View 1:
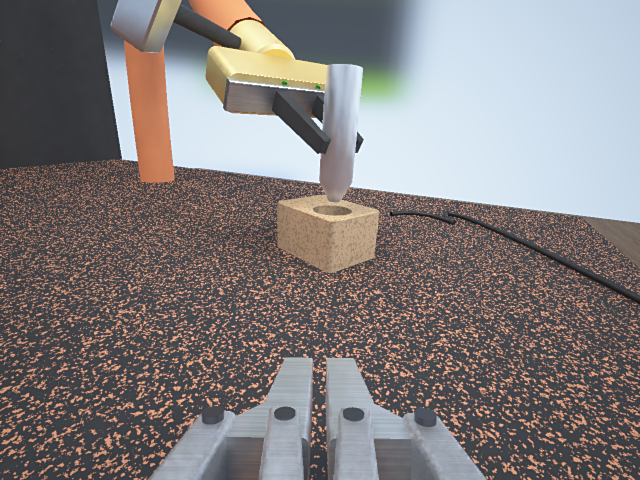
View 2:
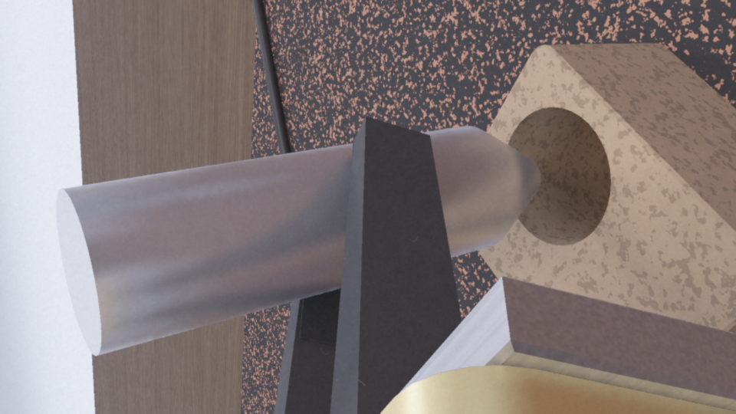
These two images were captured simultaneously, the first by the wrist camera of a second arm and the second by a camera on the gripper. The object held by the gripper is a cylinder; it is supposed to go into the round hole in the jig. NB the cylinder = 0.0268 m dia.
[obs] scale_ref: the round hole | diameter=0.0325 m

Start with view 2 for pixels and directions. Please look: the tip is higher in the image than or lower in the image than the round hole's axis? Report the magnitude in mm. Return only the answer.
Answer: 1 mm higher
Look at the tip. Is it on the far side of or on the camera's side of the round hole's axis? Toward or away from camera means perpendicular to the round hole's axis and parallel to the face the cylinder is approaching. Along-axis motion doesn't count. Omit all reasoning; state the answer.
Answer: Far side
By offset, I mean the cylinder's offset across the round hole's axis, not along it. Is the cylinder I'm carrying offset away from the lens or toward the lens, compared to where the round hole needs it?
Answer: It's offset away from the lens.
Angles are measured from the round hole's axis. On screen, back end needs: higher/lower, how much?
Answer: Higher, 2.5°
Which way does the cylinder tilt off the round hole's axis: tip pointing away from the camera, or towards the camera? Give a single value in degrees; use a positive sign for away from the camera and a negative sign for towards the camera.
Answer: -1.4
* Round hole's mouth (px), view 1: (332, 210)
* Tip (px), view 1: (334, 201)
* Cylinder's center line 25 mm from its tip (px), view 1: (336, 169)
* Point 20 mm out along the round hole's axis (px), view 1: (333, 186)
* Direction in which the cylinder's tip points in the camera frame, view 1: [-0.07, 0.95, 0.30]
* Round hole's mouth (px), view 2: (553, 177)
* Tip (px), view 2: (525, 176)
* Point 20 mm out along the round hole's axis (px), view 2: (489, 187)
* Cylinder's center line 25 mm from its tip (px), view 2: (439, 194)
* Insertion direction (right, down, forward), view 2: [0.83, -0.13, 0.54]
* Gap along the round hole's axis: 8 mm
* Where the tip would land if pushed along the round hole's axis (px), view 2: (549, 172)
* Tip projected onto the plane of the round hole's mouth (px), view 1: (333, 210)
